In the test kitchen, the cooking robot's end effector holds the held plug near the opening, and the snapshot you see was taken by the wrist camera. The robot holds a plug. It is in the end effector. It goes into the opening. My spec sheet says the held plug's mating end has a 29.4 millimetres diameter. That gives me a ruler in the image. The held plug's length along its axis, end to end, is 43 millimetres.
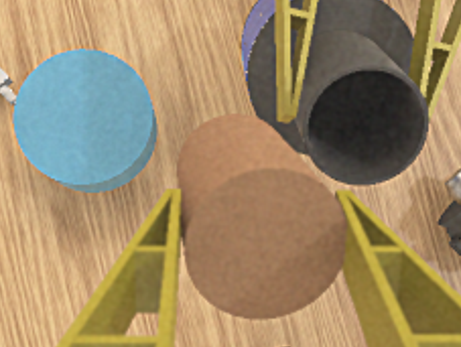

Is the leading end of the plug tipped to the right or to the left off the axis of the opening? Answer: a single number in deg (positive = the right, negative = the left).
-6.4

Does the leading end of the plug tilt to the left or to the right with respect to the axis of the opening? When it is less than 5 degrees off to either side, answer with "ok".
Left
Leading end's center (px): [233, 168]
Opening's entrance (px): [366, 127]
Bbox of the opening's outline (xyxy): [308, 70, 424, 181]
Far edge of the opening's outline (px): [382, 178]
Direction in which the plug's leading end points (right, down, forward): [-0.16, -0.34, 0.93]
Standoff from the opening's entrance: 12.5 mm
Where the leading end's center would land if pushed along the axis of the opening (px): [231, 150]
